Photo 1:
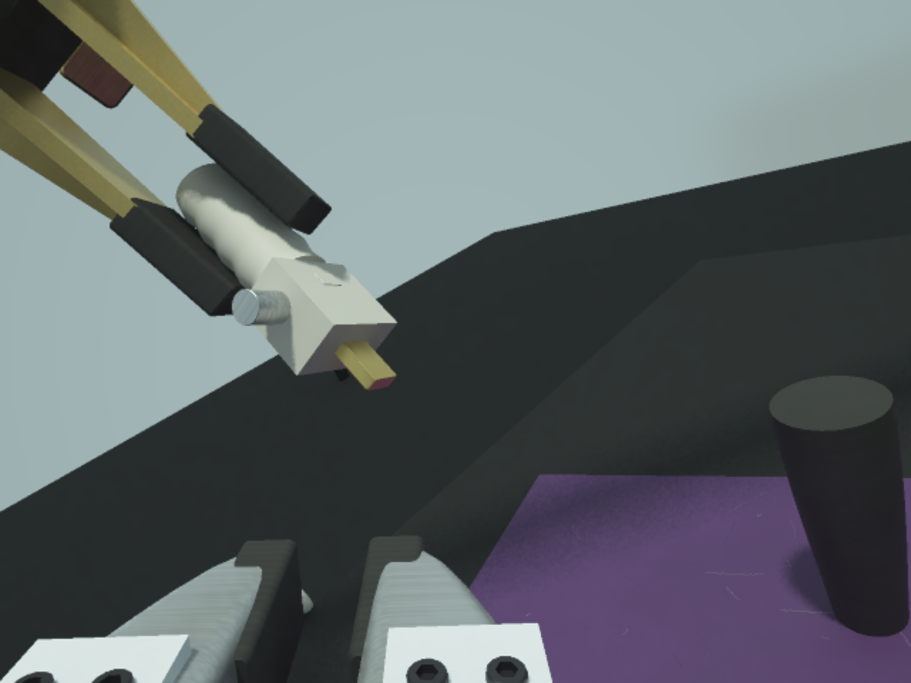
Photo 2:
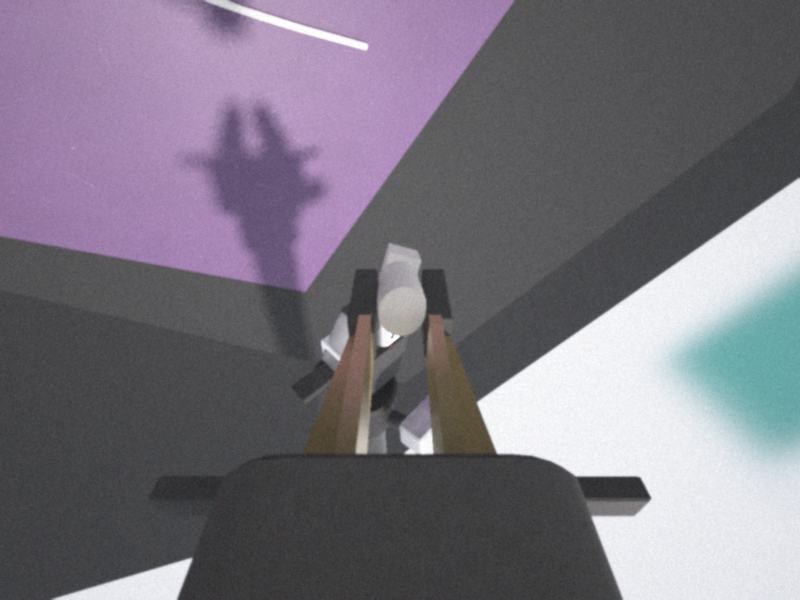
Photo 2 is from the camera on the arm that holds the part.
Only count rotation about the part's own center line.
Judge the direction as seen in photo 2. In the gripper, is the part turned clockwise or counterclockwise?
clockwise
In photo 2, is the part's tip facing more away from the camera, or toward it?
away
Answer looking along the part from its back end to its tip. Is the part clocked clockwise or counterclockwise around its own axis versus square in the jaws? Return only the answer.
clockwise
